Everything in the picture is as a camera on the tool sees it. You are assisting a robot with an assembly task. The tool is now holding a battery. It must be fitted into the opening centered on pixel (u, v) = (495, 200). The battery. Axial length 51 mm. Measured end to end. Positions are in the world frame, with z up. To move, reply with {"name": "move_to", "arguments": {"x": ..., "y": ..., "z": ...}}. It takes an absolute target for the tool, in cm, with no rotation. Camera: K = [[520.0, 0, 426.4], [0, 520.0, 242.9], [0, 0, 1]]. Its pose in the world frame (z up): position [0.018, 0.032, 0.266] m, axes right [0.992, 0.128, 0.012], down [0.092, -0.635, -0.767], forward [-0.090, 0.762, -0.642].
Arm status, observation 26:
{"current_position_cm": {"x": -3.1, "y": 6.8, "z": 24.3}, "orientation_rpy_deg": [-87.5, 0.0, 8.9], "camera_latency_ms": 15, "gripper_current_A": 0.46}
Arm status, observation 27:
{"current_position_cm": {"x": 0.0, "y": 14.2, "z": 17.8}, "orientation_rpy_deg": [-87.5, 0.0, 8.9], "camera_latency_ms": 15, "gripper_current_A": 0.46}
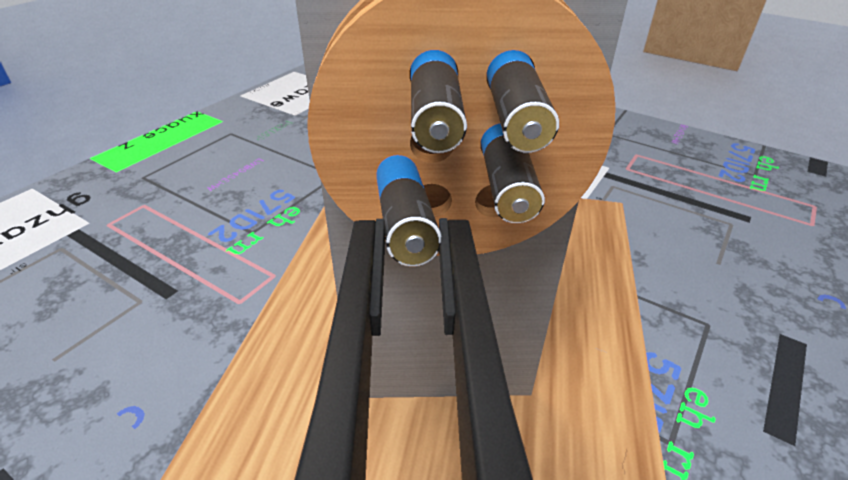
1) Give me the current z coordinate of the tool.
17.8
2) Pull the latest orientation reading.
[-87.5, 0.0, 8.9]
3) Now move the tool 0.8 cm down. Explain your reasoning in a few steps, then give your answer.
Now at {"x": 0.0, "y": 14.2, "z": 17.8}
Move by {"x": 0.0, "y": 0.0, "z": -0.8}
x: 0.0 + 0.0 = 0.0
y: 14.2 + 0.0 = 14.2
z: 17.8 - 0.8 = 17.0
Answer: {"name": "move_to", "arguments": {"x": 0.0, "y": 14.2, "z": 17.0}}
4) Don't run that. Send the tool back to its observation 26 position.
{"name": "move_to", "arguments": {"x": -3.1, "y": 6.8, "z": 24.3}}
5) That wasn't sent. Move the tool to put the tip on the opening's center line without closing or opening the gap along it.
{"name": "move_to", "arguments": {"x": 3.5, "y": 14.8, "z": 16.3}}
